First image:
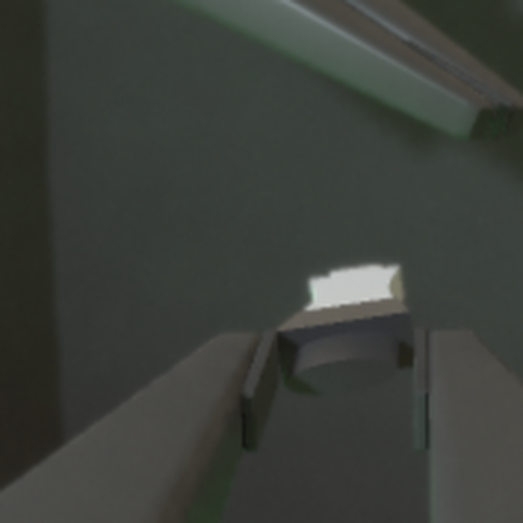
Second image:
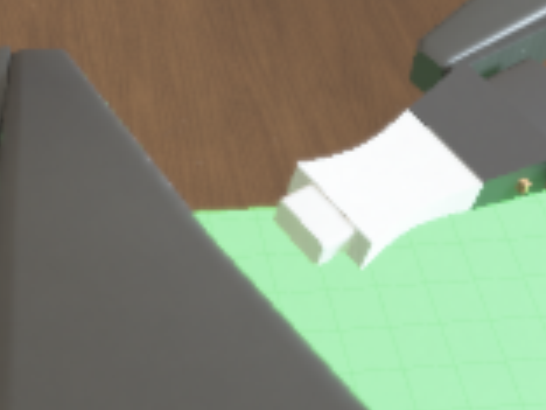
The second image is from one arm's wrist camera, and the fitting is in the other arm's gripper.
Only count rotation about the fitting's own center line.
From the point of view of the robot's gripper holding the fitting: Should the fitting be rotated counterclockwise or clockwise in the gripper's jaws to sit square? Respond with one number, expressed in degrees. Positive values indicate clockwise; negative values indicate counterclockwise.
8

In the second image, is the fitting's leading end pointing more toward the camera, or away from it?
Toward
